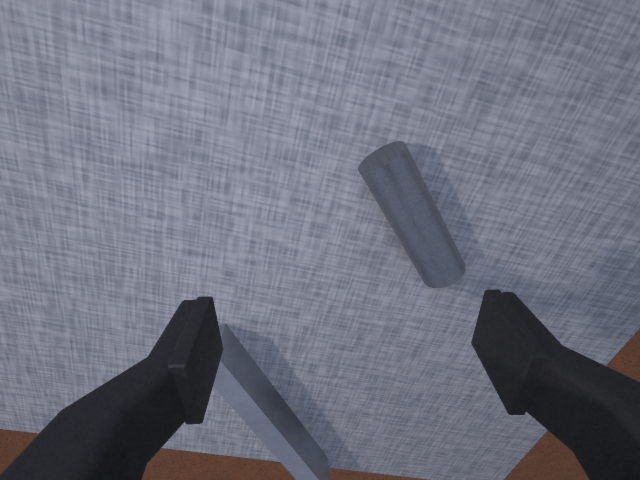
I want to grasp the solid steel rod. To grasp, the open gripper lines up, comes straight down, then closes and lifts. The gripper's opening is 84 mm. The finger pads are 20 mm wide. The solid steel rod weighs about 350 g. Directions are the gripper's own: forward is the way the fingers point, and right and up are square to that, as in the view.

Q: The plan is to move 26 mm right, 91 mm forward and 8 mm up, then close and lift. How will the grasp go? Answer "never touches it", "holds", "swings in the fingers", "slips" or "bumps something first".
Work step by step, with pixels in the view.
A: Open fingertips: [303, 192] and [460, 189]
Their height above the table: 10 mm
Way in: clear.
The fingers overlap it by 16 mm from their tips.
Width at the pads: 42 mm
Once gripped, the pads press on it head-on.
Weight: about 350 g
Center of mass: [415, 219], 19 mm horizontally from the middle of where it's gripped
The pads can hold that.
Answer: holds
